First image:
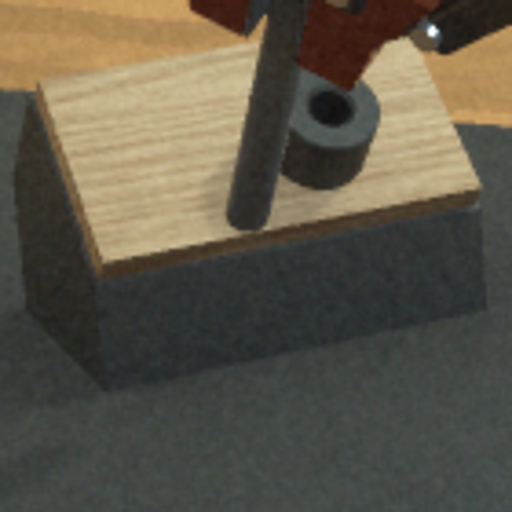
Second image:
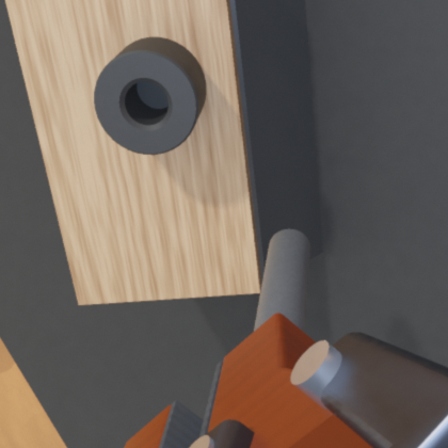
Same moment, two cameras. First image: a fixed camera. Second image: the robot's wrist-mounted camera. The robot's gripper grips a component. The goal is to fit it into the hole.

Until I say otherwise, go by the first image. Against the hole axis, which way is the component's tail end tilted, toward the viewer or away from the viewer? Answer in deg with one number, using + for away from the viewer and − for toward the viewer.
0.9

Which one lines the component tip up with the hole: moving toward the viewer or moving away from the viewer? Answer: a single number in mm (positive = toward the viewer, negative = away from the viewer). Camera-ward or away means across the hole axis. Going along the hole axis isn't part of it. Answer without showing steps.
-35.0

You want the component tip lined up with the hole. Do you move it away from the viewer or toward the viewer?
Away

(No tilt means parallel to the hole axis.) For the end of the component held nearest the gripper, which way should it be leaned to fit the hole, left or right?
right
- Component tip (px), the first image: [246, 214]
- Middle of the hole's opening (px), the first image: [330, 106]
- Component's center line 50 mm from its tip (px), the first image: [287, 33]
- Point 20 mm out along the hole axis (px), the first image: [352, 41]
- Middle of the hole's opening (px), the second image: [145, 104]
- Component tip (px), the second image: [289, 247]
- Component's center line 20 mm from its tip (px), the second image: [282, 302]
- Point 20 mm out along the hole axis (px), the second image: [123, 136]
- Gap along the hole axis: 8.4 mm
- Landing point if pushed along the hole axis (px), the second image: [290, 229]
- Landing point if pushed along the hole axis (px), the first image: [238, 240]

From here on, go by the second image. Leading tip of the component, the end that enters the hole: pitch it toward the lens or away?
Away

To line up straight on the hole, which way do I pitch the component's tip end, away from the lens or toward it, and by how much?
Away from the lens, 2.7°

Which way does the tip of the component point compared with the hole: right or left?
Right

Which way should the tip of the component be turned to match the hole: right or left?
Left
